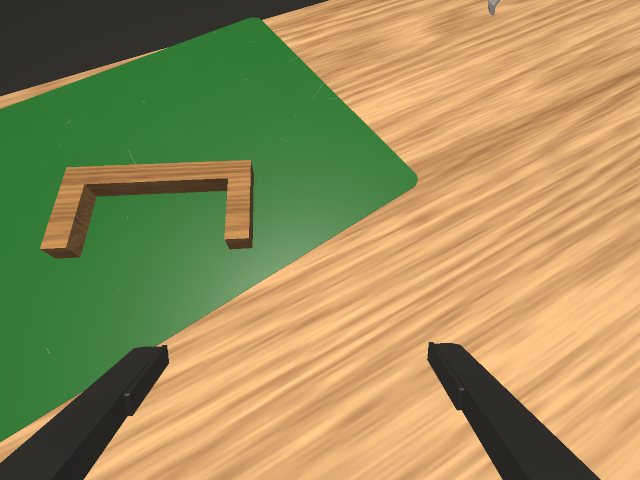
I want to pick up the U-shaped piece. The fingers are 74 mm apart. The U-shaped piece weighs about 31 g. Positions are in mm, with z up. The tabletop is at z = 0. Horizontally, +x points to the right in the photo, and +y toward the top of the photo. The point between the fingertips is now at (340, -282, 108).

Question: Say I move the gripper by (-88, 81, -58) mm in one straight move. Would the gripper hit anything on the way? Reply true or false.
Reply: false
